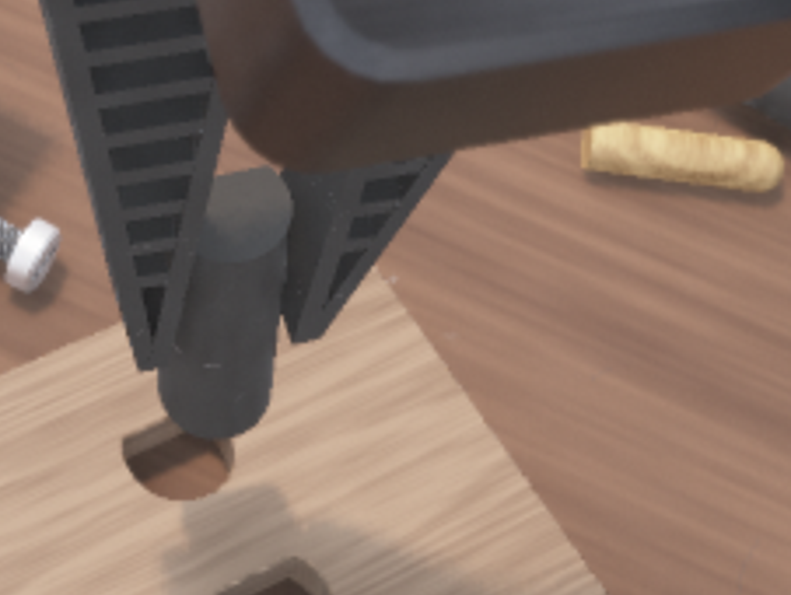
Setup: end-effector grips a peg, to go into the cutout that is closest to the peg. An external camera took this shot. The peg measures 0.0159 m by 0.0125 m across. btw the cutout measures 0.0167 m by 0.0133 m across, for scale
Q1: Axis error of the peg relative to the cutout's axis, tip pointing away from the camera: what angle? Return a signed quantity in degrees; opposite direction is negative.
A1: 4
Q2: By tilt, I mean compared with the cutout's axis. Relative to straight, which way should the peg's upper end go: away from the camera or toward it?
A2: Its upper end should go away from the camera.
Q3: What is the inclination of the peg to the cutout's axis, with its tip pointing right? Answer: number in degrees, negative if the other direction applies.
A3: 4
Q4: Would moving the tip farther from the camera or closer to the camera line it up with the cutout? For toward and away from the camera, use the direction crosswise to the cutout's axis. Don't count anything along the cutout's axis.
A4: farther
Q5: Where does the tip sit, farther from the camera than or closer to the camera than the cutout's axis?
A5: closer
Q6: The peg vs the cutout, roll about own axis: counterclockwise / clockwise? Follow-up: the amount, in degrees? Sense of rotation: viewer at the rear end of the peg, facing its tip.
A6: clockwise, 14 degrees
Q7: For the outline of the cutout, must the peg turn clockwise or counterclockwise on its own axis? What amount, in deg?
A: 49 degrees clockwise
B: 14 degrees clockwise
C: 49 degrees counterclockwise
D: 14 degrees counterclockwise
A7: D
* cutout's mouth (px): (178, 448)
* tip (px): (214, 387)
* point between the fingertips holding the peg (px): (215, 312)
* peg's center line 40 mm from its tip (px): (225, 242)
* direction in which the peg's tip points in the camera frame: [0.05, 0.63, 0.78]
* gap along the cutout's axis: 25.7 mm
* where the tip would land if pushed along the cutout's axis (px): (193, 472)
